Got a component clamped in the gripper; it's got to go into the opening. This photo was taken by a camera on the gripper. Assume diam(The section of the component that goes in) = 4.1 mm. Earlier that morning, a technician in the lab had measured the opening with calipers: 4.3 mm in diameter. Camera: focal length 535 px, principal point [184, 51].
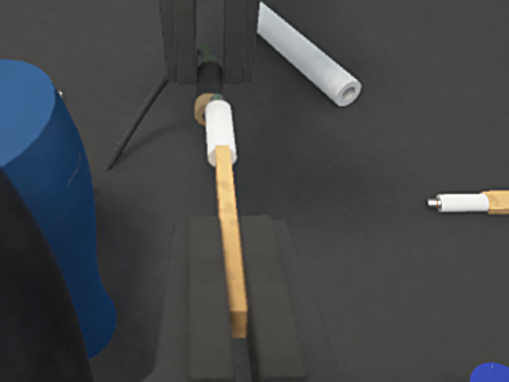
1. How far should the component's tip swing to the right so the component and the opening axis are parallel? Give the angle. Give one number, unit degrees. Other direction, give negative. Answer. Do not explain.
3
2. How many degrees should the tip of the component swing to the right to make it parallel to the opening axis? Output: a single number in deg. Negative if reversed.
3
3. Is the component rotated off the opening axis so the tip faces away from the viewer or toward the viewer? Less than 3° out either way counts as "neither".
neither
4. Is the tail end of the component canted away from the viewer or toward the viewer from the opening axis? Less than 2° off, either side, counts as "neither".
neither
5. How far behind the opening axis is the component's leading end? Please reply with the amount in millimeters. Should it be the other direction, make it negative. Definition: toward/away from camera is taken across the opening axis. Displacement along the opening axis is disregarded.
-15.1
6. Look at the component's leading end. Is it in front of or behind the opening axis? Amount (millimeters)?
15.1 mm in front
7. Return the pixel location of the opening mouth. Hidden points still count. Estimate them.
[209, 116]
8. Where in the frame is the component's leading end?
[217, 99]
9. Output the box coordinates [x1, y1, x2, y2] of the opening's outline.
[202, 111, 216, 121]
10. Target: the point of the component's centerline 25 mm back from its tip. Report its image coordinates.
[222, 164]
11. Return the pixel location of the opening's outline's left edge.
[202, 116]
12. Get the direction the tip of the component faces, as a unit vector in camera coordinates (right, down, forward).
[0.00, -0.54, 0.84]
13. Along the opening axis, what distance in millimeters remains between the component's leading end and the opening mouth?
10.2 mm
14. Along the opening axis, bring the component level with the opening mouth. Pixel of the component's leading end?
[217, 77]
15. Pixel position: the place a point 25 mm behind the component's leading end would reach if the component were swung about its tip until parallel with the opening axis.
[217, 166]
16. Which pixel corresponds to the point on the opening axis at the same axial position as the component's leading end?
[209, 139]
